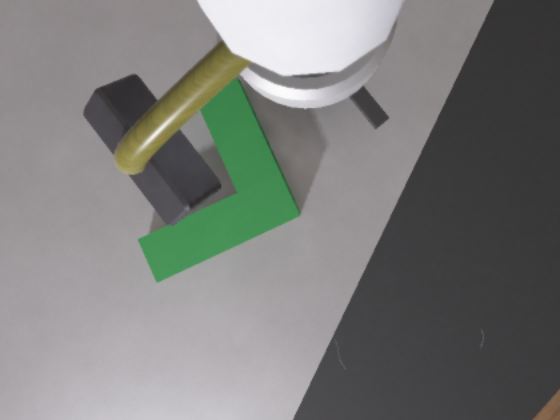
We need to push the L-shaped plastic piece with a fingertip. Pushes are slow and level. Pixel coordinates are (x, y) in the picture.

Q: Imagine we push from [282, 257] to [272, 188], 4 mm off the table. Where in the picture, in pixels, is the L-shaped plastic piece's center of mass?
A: [229, 188]

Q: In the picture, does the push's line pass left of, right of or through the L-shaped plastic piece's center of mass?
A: Right of it

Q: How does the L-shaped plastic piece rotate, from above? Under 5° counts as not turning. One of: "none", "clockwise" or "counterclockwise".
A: counterclockwise
